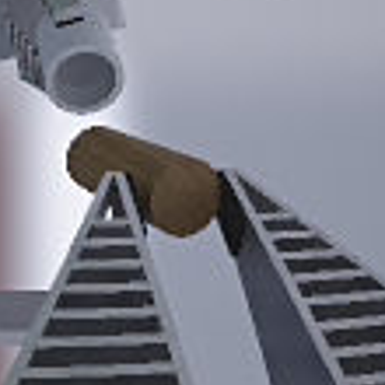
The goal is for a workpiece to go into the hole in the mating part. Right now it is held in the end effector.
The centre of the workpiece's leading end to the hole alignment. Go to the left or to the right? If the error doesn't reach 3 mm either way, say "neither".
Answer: neither
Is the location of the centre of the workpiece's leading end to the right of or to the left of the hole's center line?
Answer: left
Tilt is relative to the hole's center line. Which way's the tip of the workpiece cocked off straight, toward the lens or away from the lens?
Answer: Away
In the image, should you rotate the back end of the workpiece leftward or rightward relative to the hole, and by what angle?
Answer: Leftward, 21.2°
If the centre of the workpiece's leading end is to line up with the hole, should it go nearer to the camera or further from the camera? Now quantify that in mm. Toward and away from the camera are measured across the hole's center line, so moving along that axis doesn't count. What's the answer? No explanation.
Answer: 6.5 mm nearer
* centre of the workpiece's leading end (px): [96, 158]
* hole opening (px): [84, 80]
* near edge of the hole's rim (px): [78, 53]
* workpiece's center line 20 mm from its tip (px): [138, 176]
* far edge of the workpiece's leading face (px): [107, 187]
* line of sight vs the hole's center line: 30.9°
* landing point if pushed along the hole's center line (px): [83, 104]
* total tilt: 28.5°
